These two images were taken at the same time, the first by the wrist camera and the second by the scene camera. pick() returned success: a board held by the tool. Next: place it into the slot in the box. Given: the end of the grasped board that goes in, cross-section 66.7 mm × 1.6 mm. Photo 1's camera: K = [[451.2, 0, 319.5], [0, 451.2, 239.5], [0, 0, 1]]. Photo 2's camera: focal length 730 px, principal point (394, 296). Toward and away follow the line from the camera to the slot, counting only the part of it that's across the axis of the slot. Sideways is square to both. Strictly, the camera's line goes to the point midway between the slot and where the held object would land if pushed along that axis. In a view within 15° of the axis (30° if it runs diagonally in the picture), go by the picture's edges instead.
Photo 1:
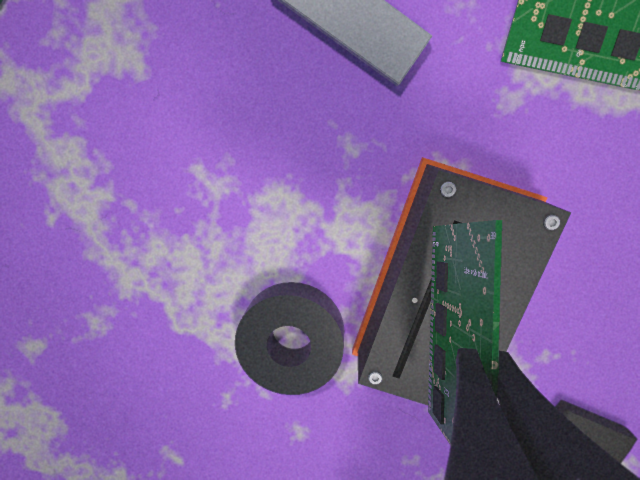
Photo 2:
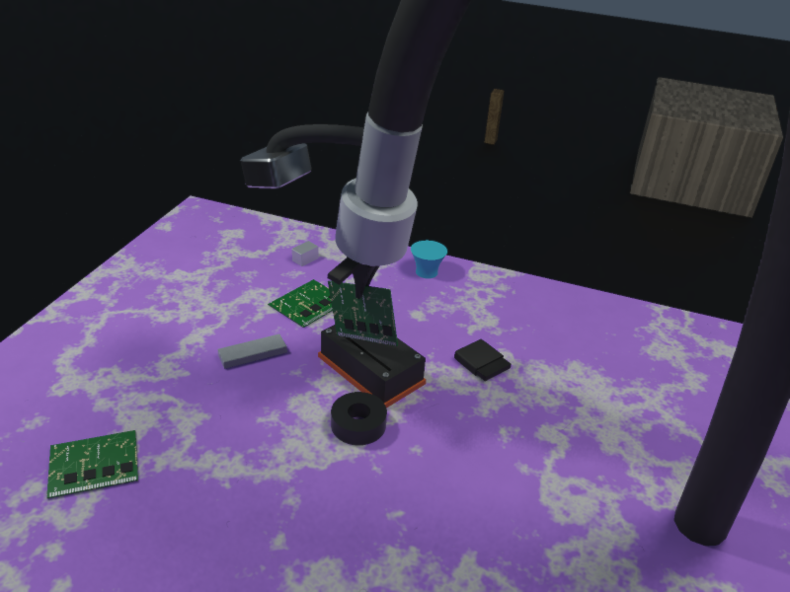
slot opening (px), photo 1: (425, 303)
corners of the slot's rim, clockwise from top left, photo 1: (454, 220), (462, 222), (399, 378), (391, 376)
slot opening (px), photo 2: (365, 351)
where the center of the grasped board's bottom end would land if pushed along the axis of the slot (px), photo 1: (426, 304)
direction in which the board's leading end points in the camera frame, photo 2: [0.12, 0.90, 0.41]
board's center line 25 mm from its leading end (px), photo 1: (454, 333)
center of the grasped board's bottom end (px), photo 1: (432, 319)
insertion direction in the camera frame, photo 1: [0.07, -0.25, 0.97]
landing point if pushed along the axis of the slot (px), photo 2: (366, 351)
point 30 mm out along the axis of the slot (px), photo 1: (440, 339)
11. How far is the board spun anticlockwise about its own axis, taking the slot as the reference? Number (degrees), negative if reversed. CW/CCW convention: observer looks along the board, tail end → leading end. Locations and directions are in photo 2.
16
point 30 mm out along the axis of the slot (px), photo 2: (366, 326)
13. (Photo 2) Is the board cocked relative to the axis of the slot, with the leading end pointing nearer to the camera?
yes
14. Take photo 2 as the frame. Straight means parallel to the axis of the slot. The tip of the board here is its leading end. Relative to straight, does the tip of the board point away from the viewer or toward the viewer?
toward
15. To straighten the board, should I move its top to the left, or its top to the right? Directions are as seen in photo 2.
Top to the right
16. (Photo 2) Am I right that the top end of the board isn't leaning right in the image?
Yes
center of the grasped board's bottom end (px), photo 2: (366, 340)
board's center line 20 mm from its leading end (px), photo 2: (363, 321)
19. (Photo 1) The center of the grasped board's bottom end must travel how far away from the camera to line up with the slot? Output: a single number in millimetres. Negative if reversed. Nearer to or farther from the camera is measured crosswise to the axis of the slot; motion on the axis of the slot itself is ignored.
-0.6
